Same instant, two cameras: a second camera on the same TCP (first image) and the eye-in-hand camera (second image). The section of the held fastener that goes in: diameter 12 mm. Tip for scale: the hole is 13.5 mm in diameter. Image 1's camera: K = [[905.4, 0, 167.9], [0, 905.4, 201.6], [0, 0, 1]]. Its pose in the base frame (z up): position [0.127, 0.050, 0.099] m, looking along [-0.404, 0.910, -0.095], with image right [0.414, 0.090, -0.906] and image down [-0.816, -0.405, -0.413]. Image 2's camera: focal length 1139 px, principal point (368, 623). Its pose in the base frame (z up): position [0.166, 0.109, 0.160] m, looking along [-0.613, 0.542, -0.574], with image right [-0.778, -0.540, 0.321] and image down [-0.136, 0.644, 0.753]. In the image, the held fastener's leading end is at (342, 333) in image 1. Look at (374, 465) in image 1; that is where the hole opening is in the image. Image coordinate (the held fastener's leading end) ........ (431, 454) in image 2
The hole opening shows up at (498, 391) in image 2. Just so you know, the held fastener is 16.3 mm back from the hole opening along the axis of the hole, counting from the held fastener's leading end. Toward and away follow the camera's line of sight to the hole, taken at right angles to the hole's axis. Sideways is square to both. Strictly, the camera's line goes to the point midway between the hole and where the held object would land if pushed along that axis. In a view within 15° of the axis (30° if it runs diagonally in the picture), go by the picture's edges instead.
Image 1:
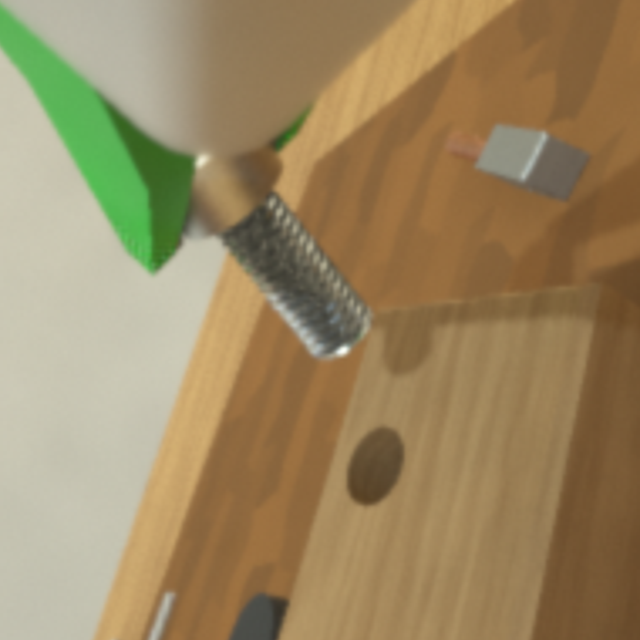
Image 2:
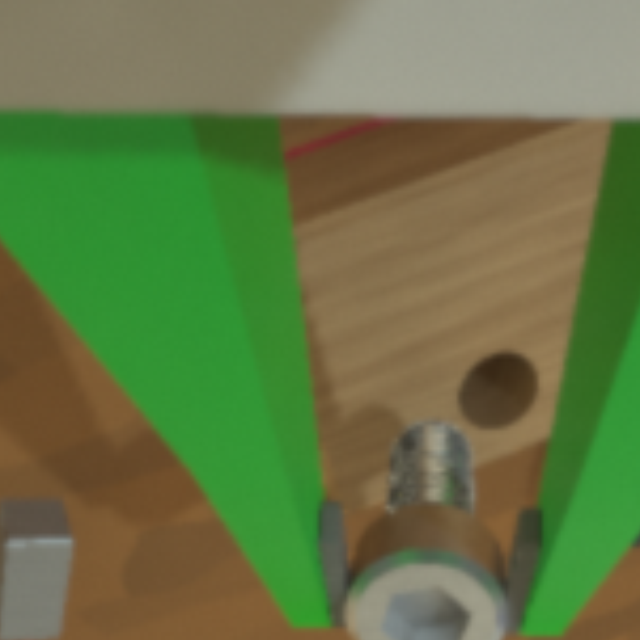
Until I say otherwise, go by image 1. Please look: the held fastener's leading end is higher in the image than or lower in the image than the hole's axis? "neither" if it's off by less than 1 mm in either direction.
Higher

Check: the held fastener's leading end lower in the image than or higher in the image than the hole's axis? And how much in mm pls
16.3 mm higher
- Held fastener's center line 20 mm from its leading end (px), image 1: (270, 243)
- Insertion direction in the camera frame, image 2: [-0.27, -0.59, 0.76]
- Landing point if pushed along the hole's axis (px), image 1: (417, 375)
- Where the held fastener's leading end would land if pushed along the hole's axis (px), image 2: (399, 403)

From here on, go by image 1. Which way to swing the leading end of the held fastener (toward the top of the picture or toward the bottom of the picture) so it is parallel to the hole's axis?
Up

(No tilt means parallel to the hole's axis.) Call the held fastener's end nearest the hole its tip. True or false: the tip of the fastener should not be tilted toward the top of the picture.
False
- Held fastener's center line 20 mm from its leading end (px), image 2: (429, 527)
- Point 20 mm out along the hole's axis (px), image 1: (279, 417)
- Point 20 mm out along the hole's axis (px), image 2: (548, 452)

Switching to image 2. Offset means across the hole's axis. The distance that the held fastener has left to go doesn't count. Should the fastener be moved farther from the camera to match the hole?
Yes

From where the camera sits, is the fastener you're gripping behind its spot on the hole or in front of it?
In front
